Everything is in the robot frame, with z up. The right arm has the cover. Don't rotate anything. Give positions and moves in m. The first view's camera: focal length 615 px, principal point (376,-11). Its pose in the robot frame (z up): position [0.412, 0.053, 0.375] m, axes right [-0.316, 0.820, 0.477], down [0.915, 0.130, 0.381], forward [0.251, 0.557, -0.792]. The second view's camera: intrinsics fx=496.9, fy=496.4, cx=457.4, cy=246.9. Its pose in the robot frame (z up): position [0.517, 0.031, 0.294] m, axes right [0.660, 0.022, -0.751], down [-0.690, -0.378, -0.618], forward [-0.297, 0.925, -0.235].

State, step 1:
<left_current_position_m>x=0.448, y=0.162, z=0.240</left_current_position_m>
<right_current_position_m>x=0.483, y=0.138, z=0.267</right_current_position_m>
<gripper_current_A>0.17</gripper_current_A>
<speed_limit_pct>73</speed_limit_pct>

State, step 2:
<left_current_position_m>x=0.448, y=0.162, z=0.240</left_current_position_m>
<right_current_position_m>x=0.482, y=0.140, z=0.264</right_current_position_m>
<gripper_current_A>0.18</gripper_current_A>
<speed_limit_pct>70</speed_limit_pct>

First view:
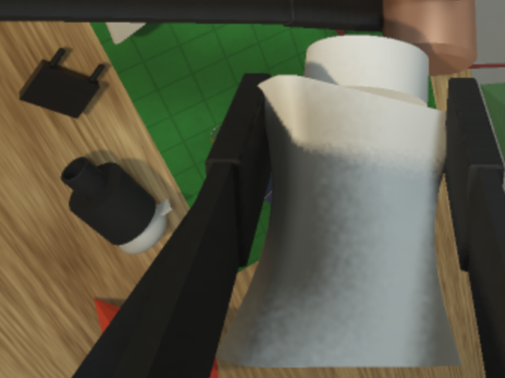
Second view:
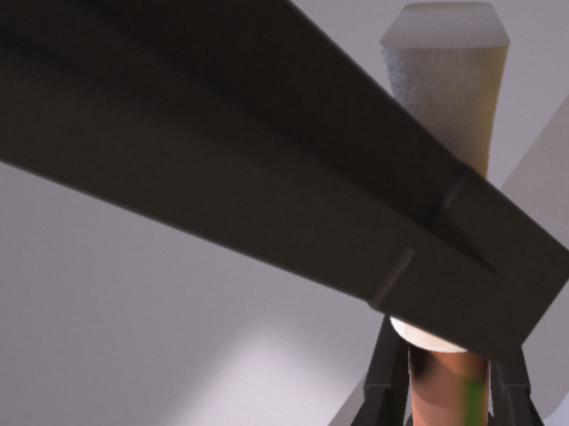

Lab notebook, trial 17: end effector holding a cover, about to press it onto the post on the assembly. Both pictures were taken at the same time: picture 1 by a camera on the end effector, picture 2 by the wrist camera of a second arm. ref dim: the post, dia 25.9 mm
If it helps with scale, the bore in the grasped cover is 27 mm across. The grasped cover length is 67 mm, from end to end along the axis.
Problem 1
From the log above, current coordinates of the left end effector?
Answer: x=0.448, y=0.162, z=0.240
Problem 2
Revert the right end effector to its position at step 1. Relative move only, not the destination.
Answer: x=0.001, y=-0.002, z=0.003
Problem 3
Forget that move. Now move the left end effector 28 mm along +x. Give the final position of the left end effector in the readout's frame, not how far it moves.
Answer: x=0.476, y=0.162, z=0.240
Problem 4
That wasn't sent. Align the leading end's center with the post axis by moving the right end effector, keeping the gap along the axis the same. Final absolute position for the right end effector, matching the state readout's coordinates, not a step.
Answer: x=0.483, y=0.159, z=0.267
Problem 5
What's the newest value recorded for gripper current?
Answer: 0.18 A
